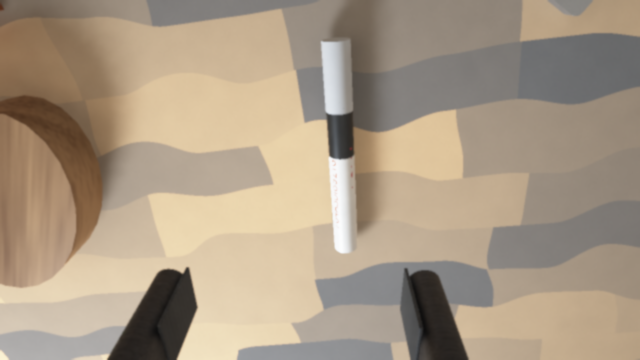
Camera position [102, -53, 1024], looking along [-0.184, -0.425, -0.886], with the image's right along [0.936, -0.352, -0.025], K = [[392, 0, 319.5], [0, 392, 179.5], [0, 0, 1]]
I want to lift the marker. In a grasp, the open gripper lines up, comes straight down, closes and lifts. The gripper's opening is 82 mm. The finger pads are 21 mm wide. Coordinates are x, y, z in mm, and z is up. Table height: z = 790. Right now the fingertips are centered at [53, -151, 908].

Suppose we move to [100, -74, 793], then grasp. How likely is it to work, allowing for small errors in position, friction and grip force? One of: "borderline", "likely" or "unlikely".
borderline

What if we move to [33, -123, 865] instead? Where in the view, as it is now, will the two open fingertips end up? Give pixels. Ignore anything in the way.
[156, 193] and [330, 192]

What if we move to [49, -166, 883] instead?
[218, 275] and [393, 276]
